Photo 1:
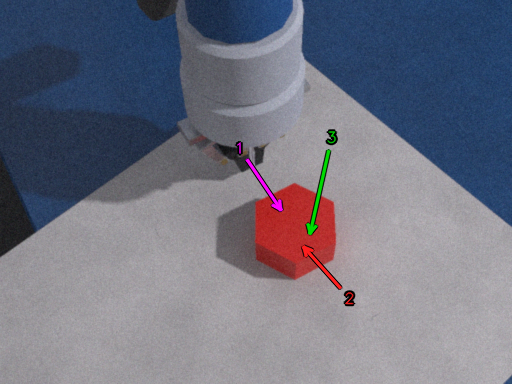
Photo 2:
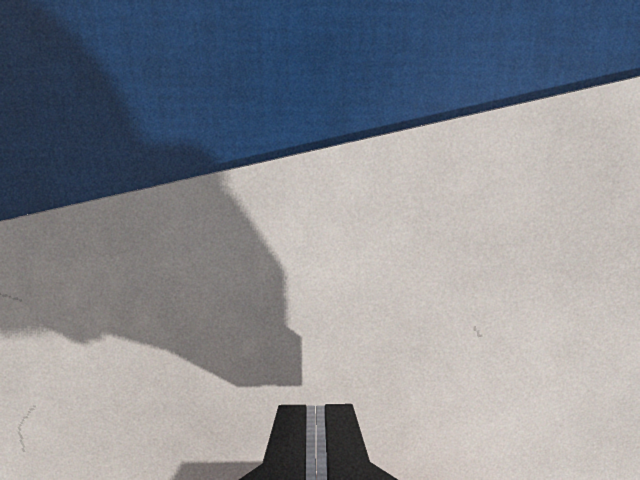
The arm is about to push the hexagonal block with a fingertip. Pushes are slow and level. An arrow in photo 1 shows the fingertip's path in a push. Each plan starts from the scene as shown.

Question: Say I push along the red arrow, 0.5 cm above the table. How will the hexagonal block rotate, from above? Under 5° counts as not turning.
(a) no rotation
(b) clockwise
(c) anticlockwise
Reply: a

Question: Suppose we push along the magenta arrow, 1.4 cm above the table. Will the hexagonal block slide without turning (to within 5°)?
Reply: Yes
